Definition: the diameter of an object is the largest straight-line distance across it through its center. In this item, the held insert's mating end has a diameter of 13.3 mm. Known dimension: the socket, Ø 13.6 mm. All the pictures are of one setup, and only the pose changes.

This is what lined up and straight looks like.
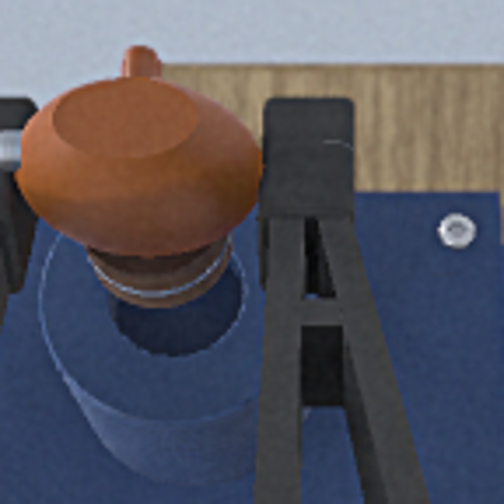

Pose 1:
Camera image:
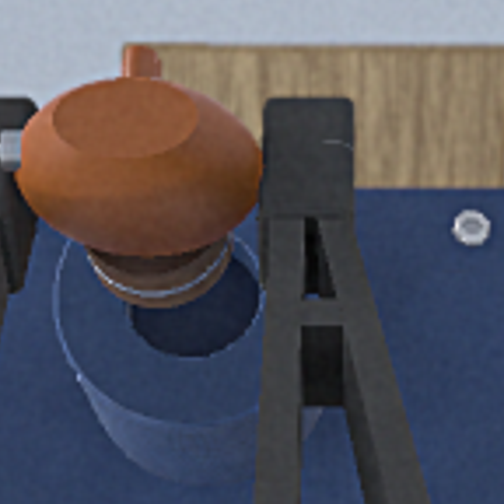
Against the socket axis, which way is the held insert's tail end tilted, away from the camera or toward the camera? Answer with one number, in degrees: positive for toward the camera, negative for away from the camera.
-1

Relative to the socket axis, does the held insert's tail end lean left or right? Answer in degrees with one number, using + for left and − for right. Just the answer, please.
0

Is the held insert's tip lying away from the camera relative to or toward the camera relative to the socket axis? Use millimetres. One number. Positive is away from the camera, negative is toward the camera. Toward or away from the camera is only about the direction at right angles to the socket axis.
1.4
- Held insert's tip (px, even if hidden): [161, 242]
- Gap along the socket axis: 11.1 mm

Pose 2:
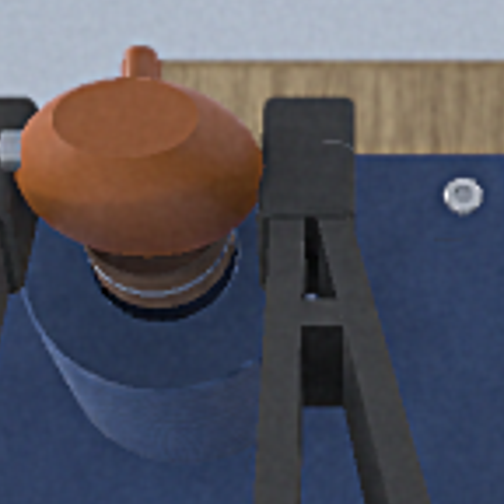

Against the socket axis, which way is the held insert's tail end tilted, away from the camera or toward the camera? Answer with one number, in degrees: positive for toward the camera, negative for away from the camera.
0

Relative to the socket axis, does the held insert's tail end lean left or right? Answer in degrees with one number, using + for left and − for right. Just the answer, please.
0

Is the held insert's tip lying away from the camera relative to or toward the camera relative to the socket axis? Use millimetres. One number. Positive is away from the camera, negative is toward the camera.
-0.1
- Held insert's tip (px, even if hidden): [162, 242]
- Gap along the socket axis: 2.7 mm

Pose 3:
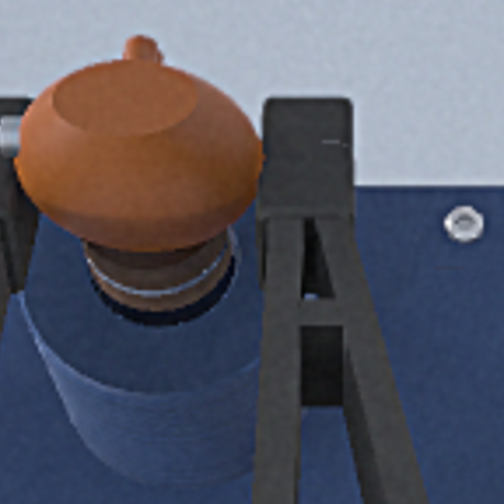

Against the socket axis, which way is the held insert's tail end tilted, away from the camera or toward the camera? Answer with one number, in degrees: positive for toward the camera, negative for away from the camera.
0

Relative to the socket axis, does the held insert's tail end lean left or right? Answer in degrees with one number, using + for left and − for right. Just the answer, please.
0

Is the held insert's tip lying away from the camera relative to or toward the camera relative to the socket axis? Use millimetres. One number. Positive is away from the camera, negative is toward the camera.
-0.1
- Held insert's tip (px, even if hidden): [161, 247]
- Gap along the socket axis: 2.6 mm

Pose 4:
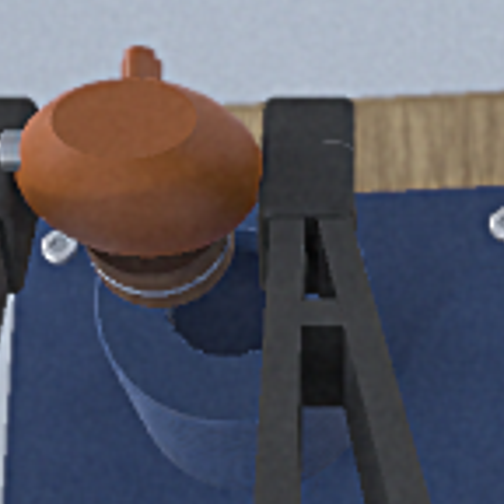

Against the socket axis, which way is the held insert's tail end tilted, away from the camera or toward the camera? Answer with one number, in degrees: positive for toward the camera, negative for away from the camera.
2

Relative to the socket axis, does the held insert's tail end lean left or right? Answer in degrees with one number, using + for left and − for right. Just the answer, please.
-1
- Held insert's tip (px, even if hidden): [163, 241]
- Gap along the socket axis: 12.9 mm

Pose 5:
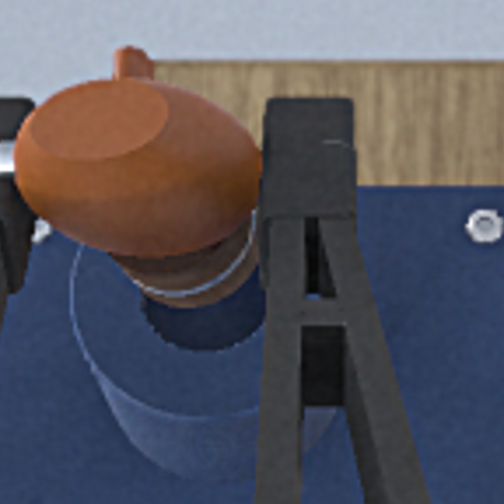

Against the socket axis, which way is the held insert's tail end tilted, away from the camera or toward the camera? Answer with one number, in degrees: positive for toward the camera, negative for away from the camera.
-3

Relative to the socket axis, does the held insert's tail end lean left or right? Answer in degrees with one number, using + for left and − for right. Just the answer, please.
11

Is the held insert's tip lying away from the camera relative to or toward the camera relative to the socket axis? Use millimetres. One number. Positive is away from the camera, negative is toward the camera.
-0.1
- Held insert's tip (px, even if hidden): [196, 241]
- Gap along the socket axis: 12.2 mm

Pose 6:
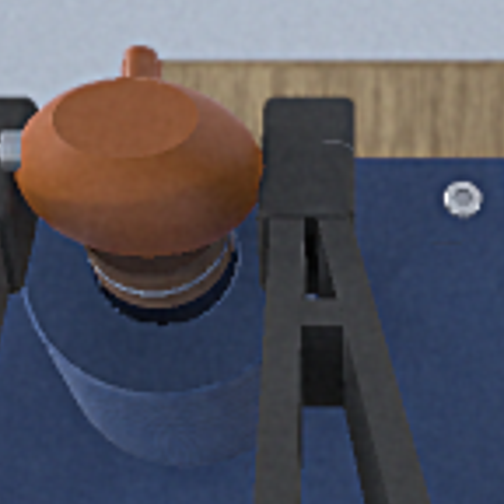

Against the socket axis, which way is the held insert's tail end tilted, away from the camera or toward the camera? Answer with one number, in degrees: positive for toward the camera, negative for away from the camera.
0

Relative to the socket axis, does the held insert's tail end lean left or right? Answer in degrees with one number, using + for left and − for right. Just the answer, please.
0

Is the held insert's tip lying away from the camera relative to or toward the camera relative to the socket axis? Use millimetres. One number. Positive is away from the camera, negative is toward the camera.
0.1
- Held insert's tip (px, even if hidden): [161, 242]
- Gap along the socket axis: 3.4 mm

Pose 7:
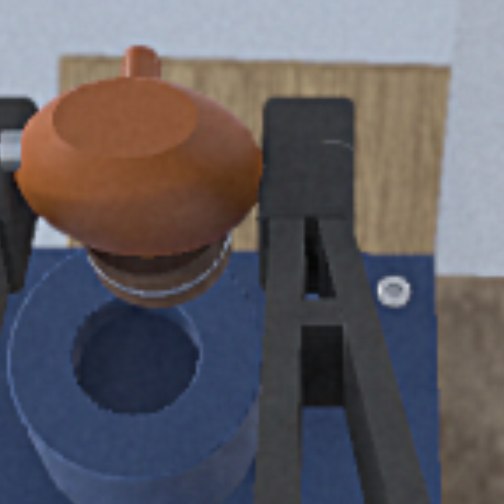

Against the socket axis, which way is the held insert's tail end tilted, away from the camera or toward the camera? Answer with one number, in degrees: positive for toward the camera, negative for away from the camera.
-1

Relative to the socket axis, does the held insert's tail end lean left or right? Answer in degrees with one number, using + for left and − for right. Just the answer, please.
3

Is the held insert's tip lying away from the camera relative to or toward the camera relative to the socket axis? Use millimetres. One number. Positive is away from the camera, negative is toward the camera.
1.4
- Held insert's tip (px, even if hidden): [161, 242]
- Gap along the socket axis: 27.5 mm
